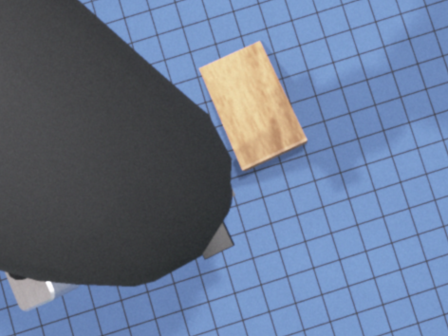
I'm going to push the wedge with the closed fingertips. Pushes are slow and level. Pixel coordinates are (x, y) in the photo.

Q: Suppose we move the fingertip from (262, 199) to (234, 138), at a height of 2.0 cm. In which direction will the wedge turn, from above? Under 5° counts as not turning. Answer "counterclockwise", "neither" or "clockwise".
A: clockwise
